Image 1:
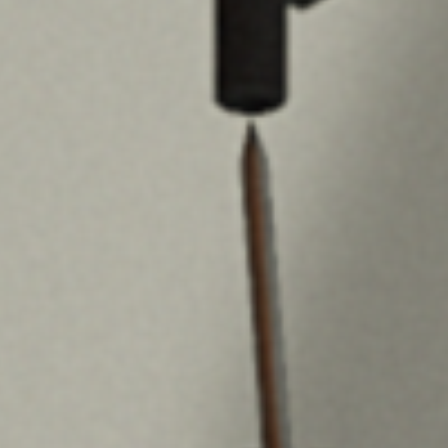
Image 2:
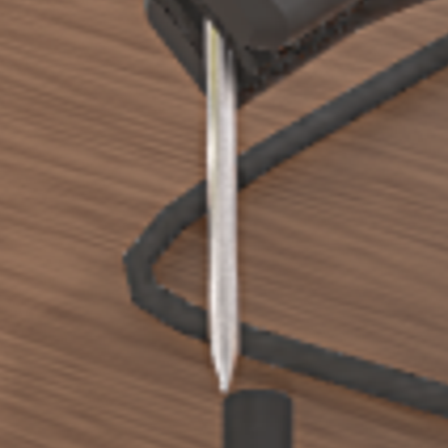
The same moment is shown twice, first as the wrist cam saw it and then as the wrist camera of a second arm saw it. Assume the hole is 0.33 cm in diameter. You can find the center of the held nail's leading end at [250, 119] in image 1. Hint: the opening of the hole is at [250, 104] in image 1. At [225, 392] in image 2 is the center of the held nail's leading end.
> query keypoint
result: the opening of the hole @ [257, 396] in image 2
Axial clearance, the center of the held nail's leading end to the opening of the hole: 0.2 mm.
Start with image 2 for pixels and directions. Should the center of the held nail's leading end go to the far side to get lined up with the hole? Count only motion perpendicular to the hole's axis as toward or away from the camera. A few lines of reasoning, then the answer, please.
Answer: Image 2: tip at [225, 392], hole at [257, 396]
Image 1: tip at [250, 119], hole at [250, 104]
Let g be the gap along the axis, d the offset away from image 2's camera, and s the offset to the right in image 2
s ≈ -2.9 mm
In image 2 it looks 0.3 mm out along the axis: 0.97 g - 0.23 d = 0.3
In image 1 it looks 0.0 mm across the axis (right is positive): -0.97 d + 0.24 s = 0.0
Solving: g = 0.1 mm, d = -0.7 mm
Final answer: yes
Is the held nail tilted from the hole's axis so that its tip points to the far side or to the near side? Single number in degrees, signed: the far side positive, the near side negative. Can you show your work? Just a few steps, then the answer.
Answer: Tip at [225, 392]
30 mm back along its center line: [219, 71]
If it were straight, that would be at [227, 81]
The difference has a component of 11.2 px to the near side
At about 4.37 px/mm, that's 11.2 / 4.37 = 2.6 mm
Its rear end leans asin(2.6 / 30) = 5° that way, so its tip points to the far side
Final answer: 5
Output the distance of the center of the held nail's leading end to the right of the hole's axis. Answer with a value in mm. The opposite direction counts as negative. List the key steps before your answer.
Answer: Tip at [225, 392], hole at [257, 396]
Gap along the axis ≈ 0.2 mm
Pushed straight in, it lands at [225, 394]
Its miss has a component of 32.3 px left
Scale that way ≈ 11.31 px/mm
Offset = 32.3 / 11.31 = 2.9 mm
Final answer: -2.9
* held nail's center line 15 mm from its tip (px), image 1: [264, 292]
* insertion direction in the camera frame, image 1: [-0.01, -0.95, 0.31]
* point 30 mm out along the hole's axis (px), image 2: [257, 86]
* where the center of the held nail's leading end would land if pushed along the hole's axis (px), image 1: [250, 117]
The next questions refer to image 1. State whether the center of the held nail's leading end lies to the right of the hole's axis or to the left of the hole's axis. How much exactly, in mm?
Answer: 0.0 mm
